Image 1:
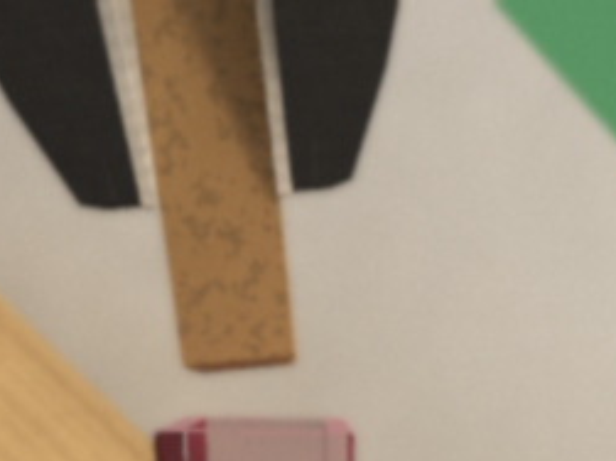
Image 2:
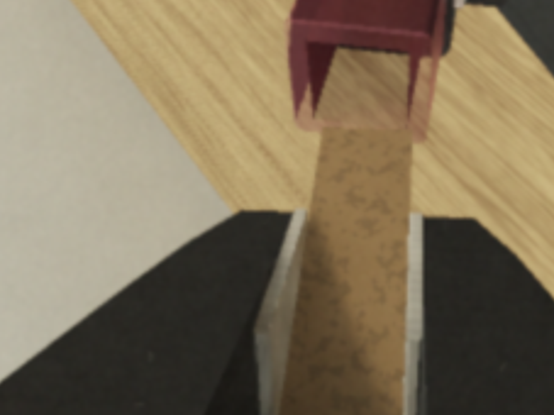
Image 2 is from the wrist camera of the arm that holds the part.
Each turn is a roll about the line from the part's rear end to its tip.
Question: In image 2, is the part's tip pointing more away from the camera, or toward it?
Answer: Away
